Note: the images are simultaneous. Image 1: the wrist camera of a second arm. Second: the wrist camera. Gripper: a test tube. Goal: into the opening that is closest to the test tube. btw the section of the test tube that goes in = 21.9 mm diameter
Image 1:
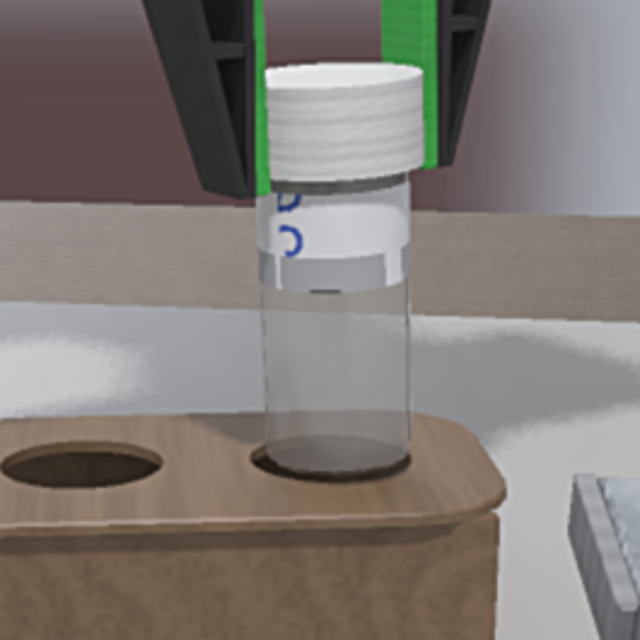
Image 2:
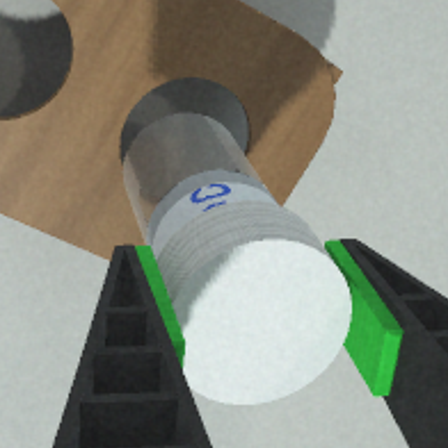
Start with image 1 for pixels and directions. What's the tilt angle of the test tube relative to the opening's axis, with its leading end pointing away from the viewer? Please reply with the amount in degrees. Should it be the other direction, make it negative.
+2
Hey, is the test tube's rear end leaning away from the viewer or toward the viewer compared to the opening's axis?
Toward
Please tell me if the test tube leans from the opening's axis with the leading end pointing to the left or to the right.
Right
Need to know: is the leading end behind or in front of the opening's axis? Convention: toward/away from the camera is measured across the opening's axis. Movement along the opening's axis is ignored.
In front
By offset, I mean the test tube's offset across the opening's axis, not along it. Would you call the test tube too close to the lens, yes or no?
Yes
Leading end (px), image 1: (339, 453)
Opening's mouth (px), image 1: (330, 457)
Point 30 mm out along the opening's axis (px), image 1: (332, 264)
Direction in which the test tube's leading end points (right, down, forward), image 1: [0.05, 0.94, 0.35]
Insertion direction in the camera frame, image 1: [0.01, 0.95, 0.32]
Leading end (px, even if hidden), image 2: (181, 166)
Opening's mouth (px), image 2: (186, 142)
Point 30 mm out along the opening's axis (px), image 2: (233, 210)
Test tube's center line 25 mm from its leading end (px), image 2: (211, 226)
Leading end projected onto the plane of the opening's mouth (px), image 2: (178, 163)
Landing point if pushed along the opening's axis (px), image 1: (338, 465)
